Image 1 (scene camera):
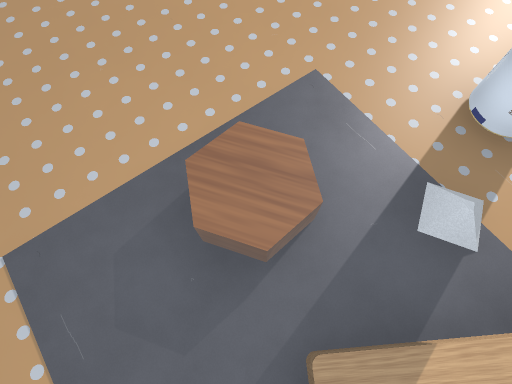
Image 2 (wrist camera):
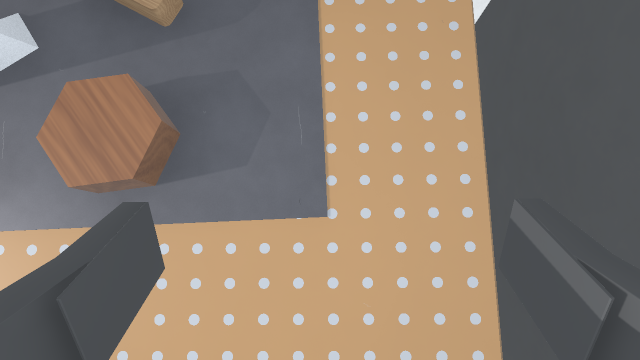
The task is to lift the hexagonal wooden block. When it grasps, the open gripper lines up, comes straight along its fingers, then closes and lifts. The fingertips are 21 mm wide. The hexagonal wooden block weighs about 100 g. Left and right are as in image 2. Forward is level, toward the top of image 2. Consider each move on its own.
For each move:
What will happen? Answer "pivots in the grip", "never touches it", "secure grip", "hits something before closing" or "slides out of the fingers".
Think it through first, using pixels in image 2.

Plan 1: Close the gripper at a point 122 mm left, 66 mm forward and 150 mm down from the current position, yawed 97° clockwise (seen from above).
Open fingertips: (144, 209) and (167, 83)
Their height above the table: 29 mm
Way in: clear.
The fingers overlap it by 12 mm from their tips.
They meet a corner or a slope.
That's too steep for friction to hold.
Answer: slides out of the fingers

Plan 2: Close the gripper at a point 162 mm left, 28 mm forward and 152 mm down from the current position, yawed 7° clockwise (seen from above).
Open fingertips: (34, 189) and (161, 204)
Their height above the table: 27 mm
Way in: clear.
The fingers overlap it by 2 mm from their tips.
They meet a corner or a slope.
That's too steep for friction to hold.
Answer: slides out of the fingers
